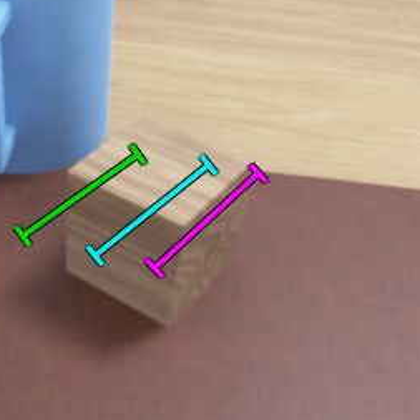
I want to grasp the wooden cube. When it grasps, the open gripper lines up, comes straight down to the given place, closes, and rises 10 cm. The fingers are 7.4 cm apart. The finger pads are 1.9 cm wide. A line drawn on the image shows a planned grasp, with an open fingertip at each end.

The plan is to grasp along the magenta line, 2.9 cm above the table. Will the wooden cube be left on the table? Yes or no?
No
